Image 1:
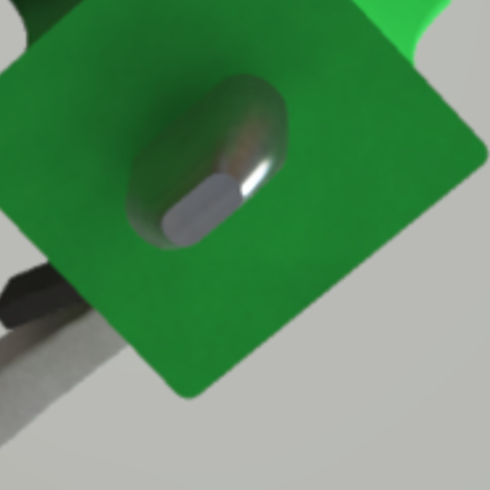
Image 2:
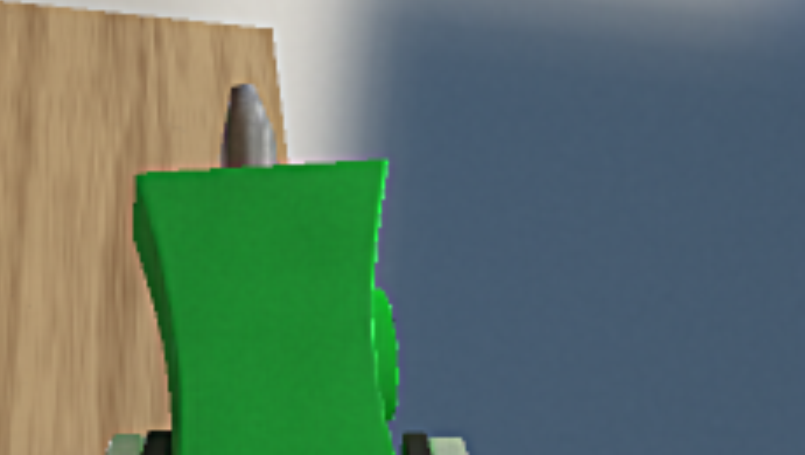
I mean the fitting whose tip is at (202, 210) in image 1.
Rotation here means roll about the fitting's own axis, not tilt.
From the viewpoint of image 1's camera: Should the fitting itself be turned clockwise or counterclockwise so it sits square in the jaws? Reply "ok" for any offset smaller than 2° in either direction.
Clockwise
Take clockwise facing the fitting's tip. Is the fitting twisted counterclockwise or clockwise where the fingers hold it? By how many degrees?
6.5° counterclockwise
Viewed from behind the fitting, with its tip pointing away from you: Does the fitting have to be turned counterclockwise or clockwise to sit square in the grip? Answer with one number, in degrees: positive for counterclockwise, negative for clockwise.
6.5
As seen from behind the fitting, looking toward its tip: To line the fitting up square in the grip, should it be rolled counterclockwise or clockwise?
Counterclockwise
